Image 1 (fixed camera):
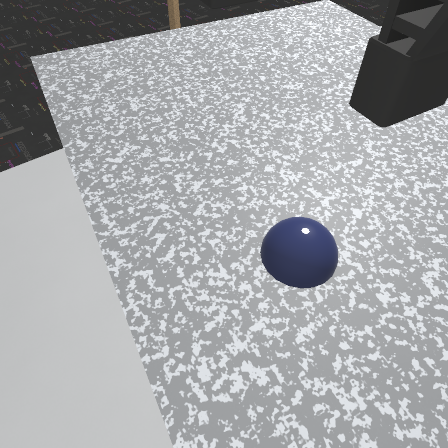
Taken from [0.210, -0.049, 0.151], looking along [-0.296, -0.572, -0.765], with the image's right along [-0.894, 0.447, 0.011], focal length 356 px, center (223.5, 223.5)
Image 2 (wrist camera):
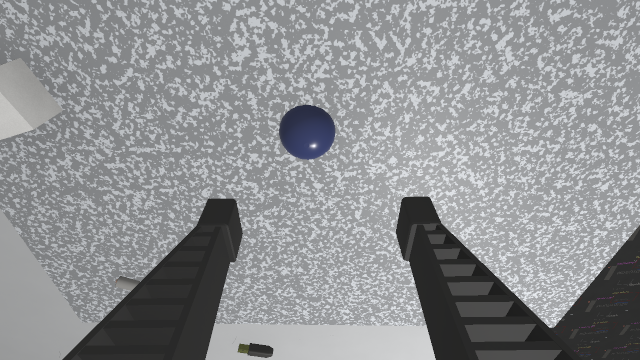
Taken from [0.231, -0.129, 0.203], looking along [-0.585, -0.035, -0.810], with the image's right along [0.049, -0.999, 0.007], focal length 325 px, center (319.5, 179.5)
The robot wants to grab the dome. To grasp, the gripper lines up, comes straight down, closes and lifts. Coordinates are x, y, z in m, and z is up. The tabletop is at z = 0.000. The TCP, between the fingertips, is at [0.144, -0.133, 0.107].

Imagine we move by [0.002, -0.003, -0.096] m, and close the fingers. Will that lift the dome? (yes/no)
no

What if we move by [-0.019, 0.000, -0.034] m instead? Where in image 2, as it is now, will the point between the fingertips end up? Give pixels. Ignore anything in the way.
[317, 199]

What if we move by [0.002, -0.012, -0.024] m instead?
[345, 178]

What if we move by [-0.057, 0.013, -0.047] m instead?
[293, 233]
